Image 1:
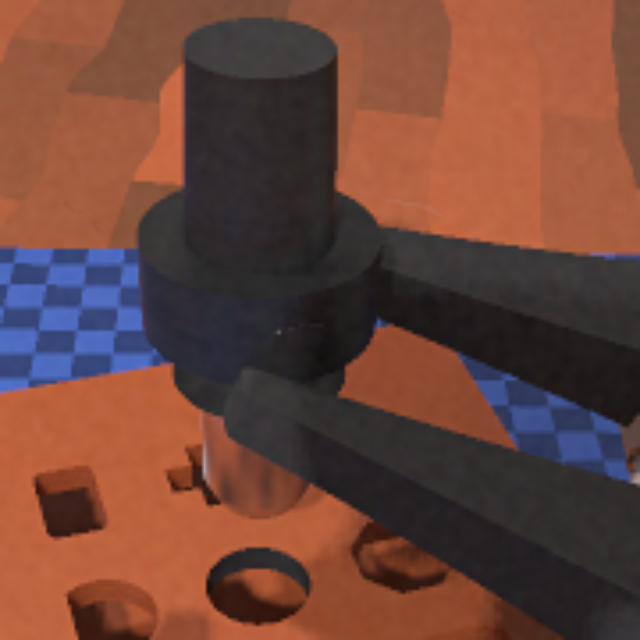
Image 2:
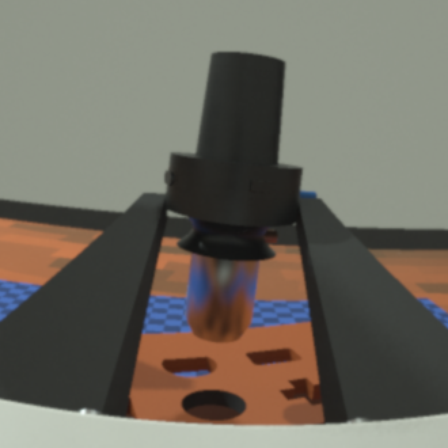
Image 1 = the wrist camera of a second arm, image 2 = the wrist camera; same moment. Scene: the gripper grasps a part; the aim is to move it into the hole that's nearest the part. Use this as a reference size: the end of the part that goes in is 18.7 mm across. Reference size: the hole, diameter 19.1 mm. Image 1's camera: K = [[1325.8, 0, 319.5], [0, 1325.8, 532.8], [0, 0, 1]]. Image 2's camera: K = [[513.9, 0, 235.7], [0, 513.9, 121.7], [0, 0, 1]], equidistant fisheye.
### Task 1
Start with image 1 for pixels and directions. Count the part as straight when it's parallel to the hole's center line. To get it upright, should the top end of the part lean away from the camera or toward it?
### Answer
toward

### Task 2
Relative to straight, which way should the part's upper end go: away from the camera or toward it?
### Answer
Its upper end should go toward the camera.

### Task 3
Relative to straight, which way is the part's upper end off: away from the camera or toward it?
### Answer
Its upper end is off away from the camera.
